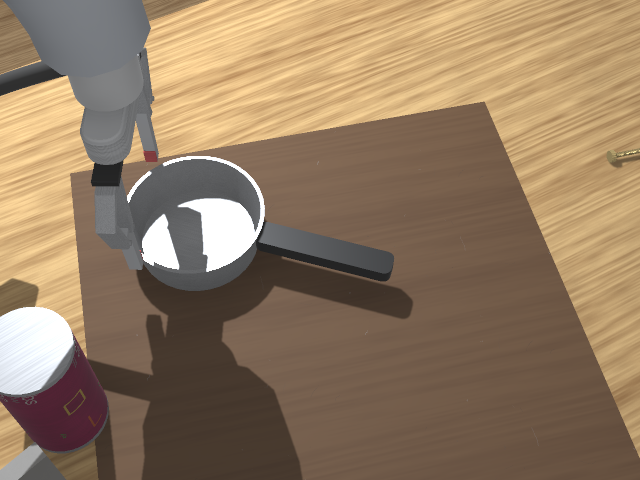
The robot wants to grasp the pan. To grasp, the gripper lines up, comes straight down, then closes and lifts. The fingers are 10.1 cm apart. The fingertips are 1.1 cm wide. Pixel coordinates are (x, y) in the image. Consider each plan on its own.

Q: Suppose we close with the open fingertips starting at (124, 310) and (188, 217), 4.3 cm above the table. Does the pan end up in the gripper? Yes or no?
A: No

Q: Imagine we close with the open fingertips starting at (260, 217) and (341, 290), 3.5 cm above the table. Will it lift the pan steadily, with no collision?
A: No

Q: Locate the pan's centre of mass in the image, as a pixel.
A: (207, 231)
